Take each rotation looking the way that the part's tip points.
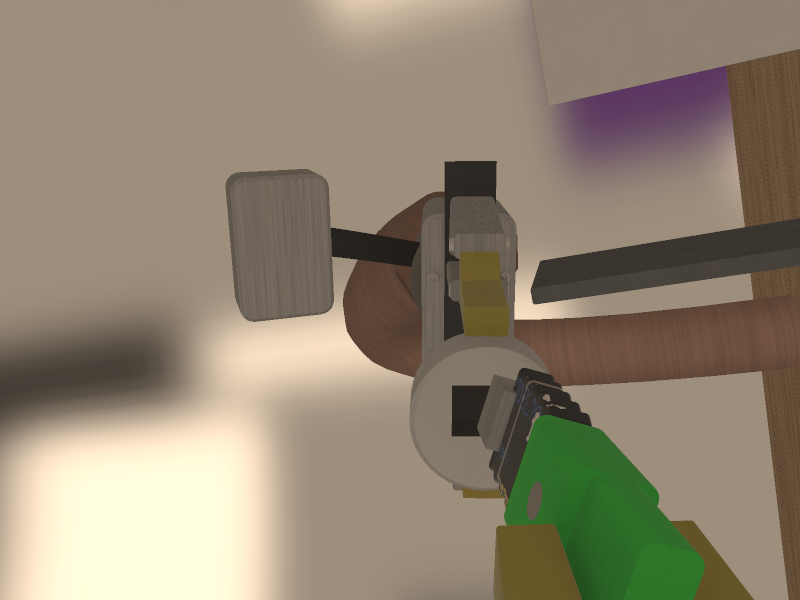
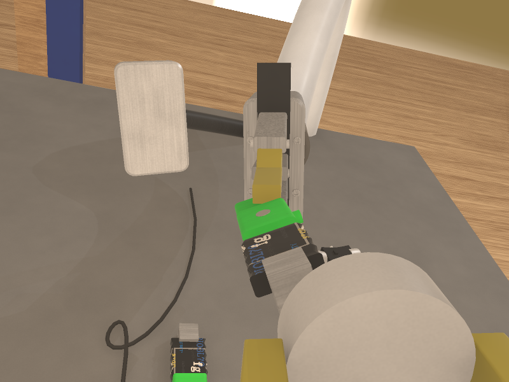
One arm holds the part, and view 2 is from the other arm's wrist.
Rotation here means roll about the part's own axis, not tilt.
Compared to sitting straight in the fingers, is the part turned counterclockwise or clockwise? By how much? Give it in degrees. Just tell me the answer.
clockwise, 17°

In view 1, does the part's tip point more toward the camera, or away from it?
away
